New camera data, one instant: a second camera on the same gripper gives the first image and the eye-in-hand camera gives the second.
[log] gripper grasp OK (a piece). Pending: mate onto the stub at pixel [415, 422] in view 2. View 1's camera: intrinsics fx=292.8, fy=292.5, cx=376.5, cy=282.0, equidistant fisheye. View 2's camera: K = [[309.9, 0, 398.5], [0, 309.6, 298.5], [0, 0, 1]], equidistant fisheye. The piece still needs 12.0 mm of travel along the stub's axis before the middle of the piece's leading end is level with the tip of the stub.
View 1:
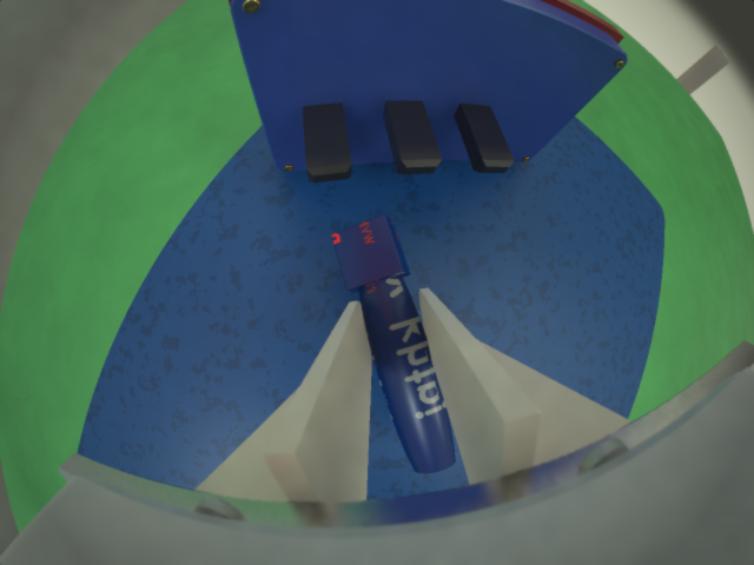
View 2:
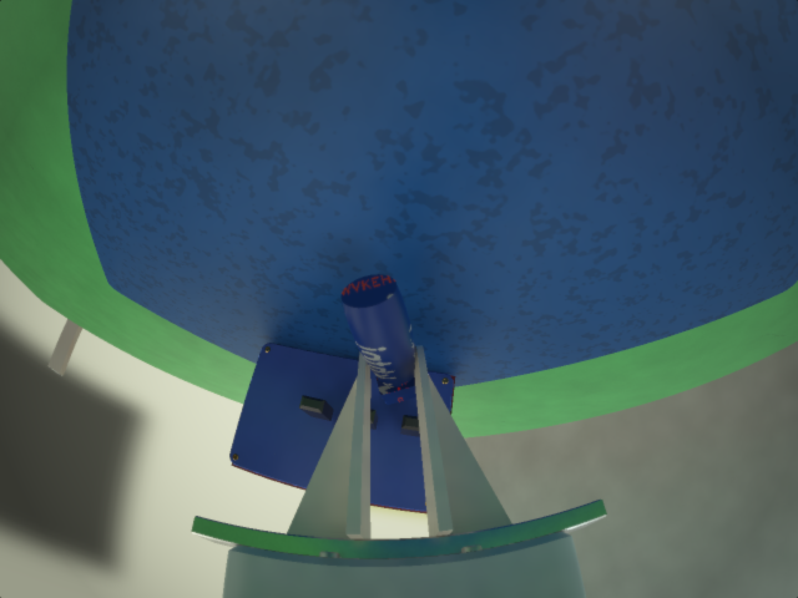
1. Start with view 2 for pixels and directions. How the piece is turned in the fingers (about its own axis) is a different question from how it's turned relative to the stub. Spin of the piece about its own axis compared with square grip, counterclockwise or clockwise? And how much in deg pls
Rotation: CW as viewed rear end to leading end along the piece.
Counterclockwise, 12°

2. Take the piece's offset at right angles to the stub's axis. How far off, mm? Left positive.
6.8 mm

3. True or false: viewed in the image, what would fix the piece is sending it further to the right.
True

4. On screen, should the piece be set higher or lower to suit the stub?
lower

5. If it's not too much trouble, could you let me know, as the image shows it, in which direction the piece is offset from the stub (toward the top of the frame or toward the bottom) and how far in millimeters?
Toward the top of the frame, 15.4 mm

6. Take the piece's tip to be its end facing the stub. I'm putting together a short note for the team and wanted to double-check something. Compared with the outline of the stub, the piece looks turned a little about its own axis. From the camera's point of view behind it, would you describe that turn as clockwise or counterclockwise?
Counterclockwise

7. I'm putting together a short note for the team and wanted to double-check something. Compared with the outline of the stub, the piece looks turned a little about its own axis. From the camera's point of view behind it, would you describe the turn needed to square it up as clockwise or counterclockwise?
Clockwise

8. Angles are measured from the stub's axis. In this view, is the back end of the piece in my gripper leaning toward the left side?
Yes

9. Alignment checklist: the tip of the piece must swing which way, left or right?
left

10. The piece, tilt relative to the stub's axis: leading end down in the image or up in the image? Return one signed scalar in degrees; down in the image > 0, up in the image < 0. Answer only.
+2
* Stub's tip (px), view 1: x=330, y=177
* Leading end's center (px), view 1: x=363, y=228
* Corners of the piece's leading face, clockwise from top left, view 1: x=330, y=234, x=385, y=213, x=394, y=223, x=345, y=242
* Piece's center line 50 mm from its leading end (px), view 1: x=409, y=380
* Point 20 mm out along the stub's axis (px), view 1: x=338, y=241
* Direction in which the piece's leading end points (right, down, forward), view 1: [-0.28, -0.95, 0.13]
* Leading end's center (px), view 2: x=402, y=388
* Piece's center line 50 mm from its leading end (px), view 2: x=386, y=344
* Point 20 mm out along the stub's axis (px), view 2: x=417, y=416
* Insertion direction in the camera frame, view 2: [-0.01, 0.52, 0.85]
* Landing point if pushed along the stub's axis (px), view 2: x=401, y=394
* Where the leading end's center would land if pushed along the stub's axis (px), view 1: x=358, y=196
